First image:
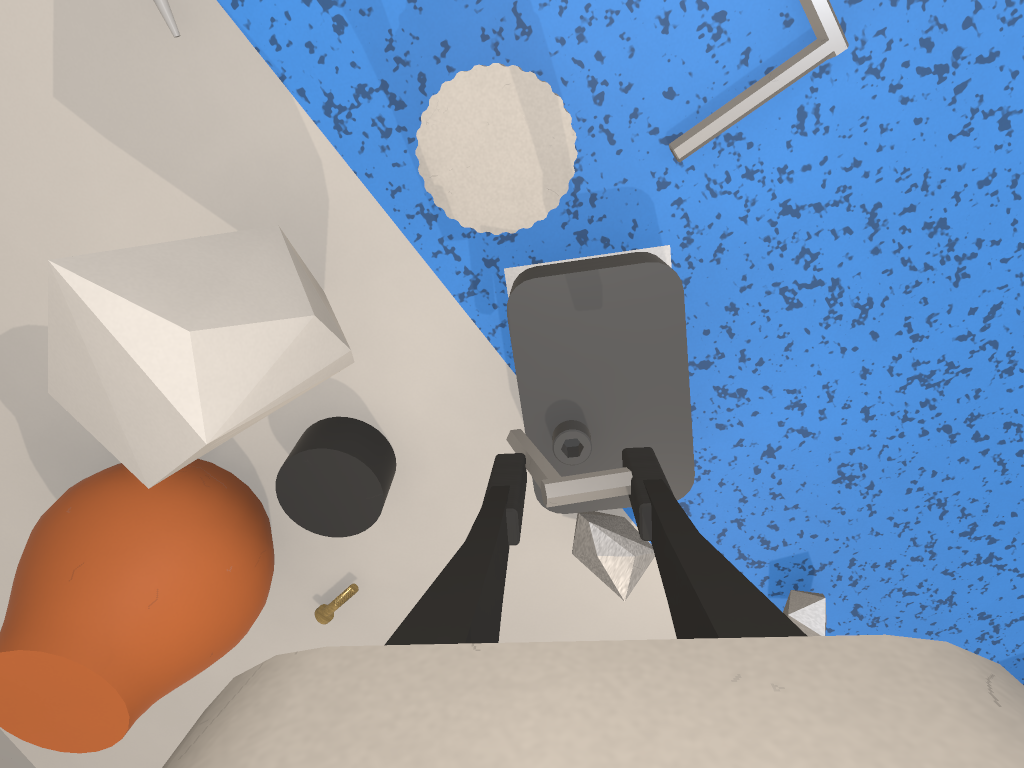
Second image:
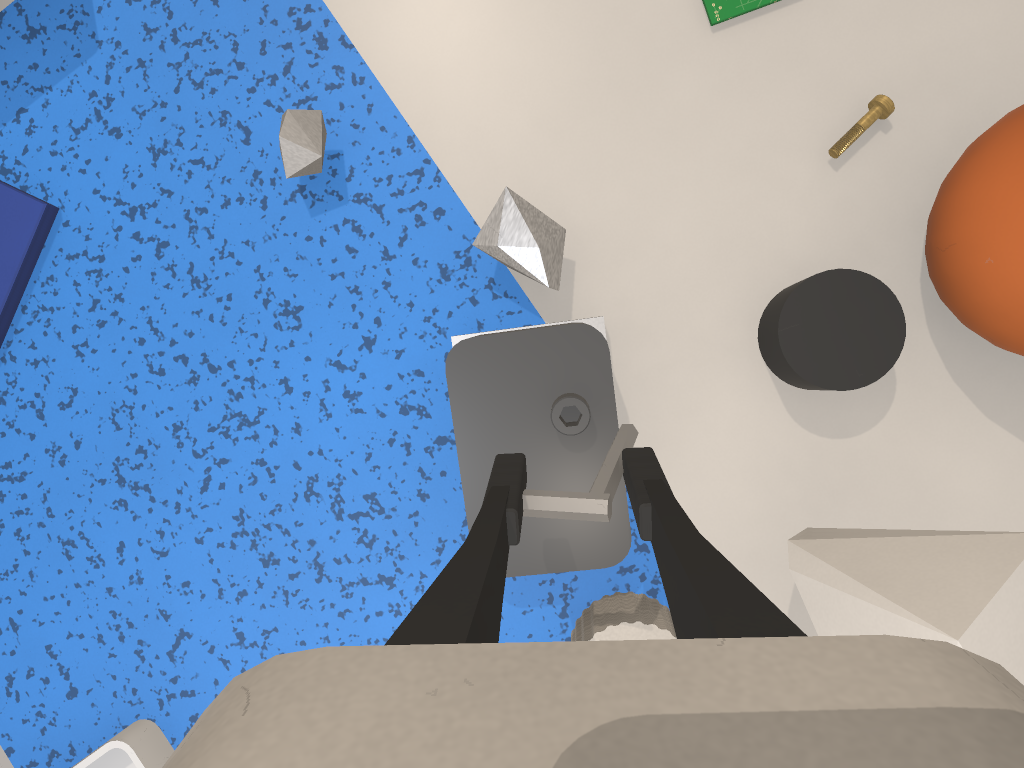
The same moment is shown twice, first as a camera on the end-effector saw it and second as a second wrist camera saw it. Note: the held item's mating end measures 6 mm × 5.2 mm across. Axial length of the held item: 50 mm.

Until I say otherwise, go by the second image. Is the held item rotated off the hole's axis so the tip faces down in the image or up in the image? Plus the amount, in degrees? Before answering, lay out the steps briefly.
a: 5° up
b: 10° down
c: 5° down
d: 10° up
Tip at (628, 432)
50 mm back along its center line: (593, 513)
If it were straight, that would be at (652, 478)
The difference has a component of 38.9 px down in the image
At about 4.64 px/mm, that's 38.9 / 4.64 = 8.4 mm
Its tail end leans asin(8.4 / 50) = 10° that way, so its tip points up in the image
Final answer: d
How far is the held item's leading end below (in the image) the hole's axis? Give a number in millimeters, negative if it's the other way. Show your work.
Tip at (628, 432), hole at (570, 416)
Gap along the axis ≈ 1.9 mm
Pushed straight in, it lands at (627, 430)
Its miss has a component of 13.8 px down in the image
Scale that way ≈ 3.41 px/mm
Offset = 13.8 / 3.41 = 4.0 mm
Final answer: +4.0
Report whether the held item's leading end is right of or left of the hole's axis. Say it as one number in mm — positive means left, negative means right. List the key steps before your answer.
Tip at (628, 432), hole at (570, 416)
Gap along the axis ≈ 1.9 mm
Pushed straight in, it lands at (627, 430)
Its miss has a component of 57.1 px right
Scale that way ≈ 3.49 px/mm
Offset = 57.1 / 3.49 = 16.4 mm
Final answer: -16.4
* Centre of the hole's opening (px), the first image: (572, 448)
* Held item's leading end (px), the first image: (516, 437)
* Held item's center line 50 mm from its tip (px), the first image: (560, 496)
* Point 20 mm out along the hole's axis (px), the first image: (575, 481)
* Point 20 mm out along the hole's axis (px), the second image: (571, 429)
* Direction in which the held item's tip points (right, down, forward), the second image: [0.32, -0.28, 0.91]
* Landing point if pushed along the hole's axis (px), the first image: (516, 435)
